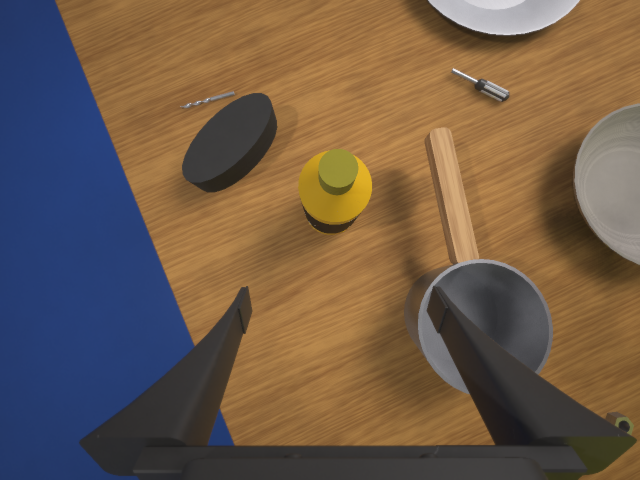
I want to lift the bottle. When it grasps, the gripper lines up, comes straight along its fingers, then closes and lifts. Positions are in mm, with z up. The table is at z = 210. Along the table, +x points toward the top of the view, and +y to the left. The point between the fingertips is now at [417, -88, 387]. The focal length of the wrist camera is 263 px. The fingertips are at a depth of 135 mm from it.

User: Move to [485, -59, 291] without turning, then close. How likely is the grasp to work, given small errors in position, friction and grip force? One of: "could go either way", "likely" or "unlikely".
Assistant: unlikely

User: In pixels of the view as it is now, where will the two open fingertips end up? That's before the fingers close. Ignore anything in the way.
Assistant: [249, 208] and [350, 208]

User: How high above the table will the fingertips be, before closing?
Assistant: 81 mm

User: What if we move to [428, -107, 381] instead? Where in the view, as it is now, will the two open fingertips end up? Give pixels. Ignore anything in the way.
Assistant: [289, 277] and [459, 276]

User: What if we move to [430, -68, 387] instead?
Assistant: [212, 272] and [389, 272]

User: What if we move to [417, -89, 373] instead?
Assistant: [258, 295] and [420, 295]

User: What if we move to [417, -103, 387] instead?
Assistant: [280, 298] and [459, 298]
